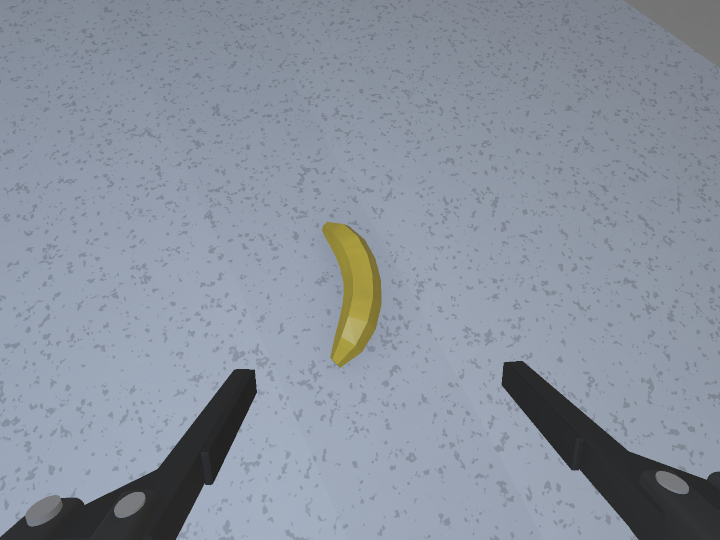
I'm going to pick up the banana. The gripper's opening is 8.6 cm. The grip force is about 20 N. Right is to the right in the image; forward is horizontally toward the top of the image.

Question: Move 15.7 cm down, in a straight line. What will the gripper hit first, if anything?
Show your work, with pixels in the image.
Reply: Path of the gripper's tip: (380, 376) to (364, 389)
Height above the table: 13.1 cm to -2.6 cm
After 13.0 cm, a finger hits the table at (433, 392).
Answer: The table
